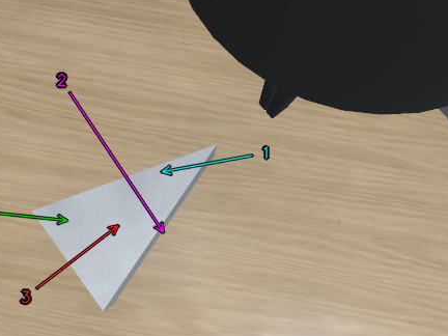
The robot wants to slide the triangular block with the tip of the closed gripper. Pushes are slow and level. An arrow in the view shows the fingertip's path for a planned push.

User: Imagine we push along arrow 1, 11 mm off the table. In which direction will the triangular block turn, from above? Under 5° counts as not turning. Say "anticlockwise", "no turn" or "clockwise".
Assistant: anticlockwise
